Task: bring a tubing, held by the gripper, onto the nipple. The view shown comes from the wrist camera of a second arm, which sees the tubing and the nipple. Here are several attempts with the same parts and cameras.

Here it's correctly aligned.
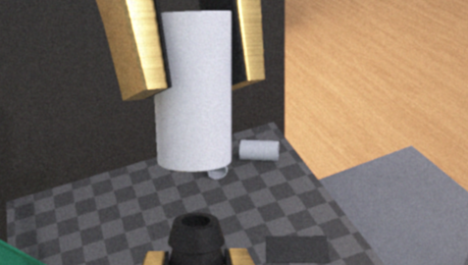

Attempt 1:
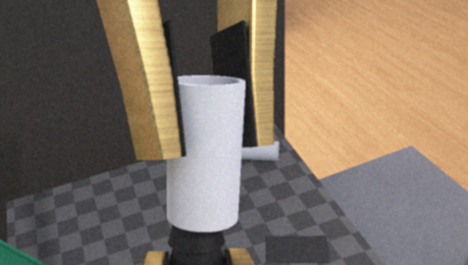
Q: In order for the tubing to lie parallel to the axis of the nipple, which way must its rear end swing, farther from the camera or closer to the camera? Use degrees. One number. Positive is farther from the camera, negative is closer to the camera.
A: 2

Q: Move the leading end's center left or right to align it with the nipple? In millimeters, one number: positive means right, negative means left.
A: -1.9

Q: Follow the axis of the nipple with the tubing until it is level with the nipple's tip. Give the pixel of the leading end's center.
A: [202, 221]

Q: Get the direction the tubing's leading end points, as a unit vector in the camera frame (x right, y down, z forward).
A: [-0.01, 0.94, 0.35]

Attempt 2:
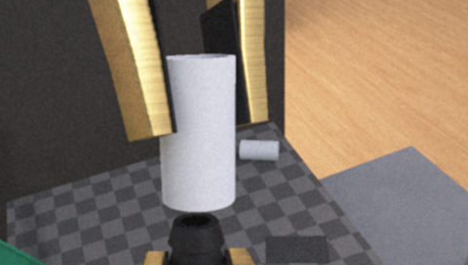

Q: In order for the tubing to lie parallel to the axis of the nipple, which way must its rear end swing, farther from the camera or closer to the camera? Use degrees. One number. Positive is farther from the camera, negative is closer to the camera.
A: 0

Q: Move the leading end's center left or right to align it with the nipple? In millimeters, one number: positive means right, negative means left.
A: -1.0

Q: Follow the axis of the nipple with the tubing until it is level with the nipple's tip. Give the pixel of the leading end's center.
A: [199, 222]

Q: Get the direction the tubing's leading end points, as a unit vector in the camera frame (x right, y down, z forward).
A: [0.03, 0.94, 0.33]

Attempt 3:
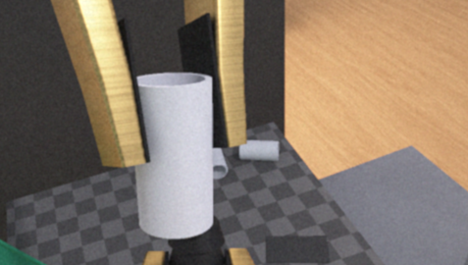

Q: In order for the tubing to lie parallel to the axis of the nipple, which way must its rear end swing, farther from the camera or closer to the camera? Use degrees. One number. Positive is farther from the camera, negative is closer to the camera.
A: 4

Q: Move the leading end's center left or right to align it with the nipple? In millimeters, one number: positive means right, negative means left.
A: 5.6

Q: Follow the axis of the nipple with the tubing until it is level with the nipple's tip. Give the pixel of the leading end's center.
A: [176, 230]

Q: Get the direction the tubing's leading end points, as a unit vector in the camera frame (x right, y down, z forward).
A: [0.03, 0.92, 0.39]

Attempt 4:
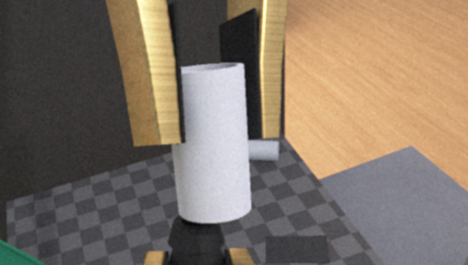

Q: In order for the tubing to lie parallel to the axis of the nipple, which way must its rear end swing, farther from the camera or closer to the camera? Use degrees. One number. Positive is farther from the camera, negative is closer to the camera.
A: 0

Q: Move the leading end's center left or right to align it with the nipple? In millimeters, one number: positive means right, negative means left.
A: -5.6

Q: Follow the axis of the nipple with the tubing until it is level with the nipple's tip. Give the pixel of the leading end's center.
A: [215, 224]

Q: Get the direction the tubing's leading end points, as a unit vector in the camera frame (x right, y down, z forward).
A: [0.09, 0.94, 0.33]

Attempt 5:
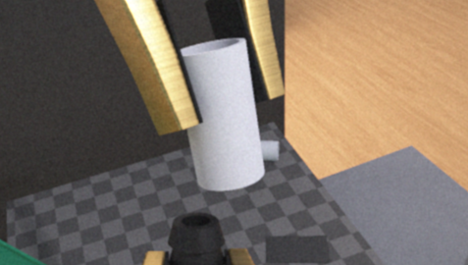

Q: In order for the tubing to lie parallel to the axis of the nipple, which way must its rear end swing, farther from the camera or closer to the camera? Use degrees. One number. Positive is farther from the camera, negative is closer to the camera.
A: 5

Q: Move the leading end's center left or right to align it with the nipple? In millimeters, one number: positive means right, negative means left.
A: -10.8

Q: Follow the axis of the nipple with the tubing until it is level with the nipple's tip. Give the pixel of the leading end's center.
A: [230, 207]

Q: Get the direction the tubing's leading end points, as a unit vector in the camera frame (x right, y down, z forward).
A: [0.20, 0.89, 0.40]

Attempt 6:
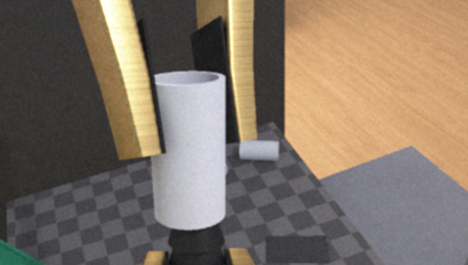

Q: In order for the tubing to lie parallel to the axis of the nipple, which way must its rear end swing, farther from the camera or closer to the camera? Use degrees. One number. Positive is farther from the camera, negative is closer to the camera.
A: 5

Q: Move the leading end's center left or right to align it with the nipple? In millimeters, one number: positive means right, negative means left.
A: 1.7

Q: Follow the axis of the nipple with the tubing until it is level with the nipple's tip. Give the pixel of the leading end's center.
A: [190, 220]

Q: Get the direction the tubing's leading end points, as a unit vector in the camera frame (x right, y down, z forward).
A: [0.03, 0.92, 0.40]

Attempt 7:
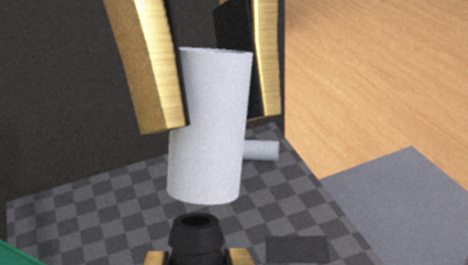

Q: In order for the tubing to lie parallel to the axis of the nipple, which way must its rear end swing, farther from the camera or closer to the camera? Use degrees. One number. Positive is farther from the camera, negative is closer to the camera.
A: 0

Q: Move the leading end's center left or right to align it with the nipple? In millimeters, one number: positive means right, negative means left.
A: -2.2

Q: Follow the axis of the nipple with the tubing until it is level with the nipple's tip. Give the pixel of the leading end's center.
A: [203, 220]

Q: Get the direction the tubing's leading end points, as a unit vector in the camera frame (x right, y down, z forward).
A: [-0.06, 0.94, 0.33]
